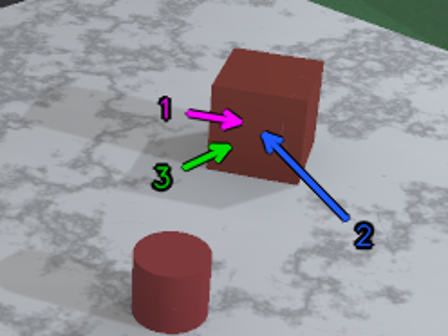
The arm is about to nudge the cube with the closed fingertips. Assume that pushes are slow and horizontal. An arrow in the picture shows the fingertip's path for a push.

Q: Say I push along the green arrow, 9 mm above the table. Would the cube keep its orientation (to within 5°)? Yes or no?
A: No
